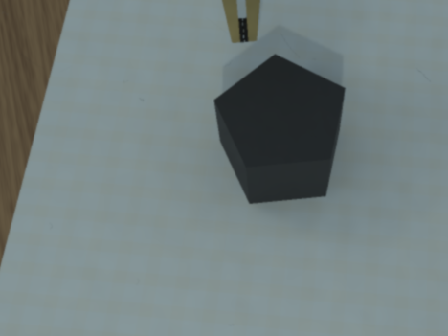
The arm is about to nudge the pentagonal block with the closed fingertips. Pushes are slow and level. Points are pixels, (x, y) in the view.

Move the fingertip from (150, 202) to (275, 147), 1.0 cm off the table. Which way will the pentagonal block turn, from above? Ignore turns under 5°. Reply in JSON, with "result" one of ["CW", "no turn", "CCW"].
{"result": "no turn"}
